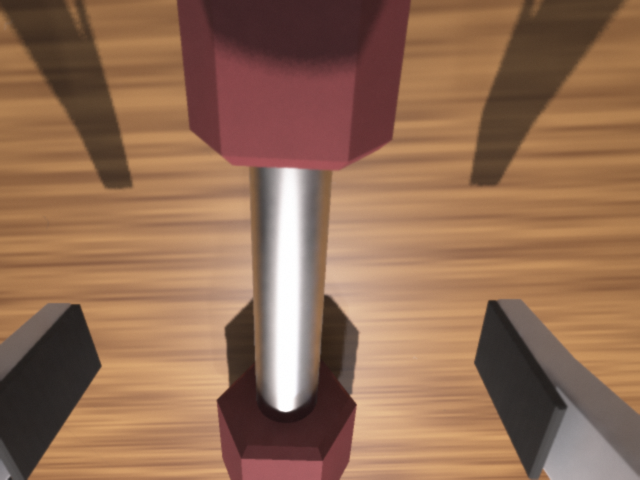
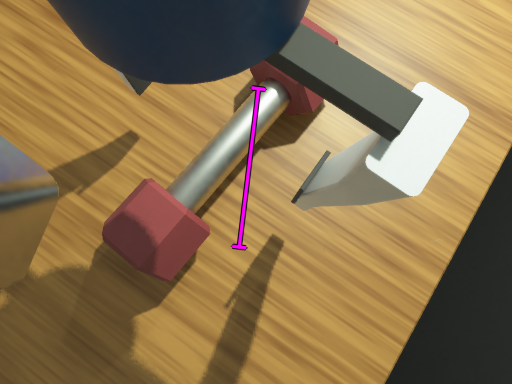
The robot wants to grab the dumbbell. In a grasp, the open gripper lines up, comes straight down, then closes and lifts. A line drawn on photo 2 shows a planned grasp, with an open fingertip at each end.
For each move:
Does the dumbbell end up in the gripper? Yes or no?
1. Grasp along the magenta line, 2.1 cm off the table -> No
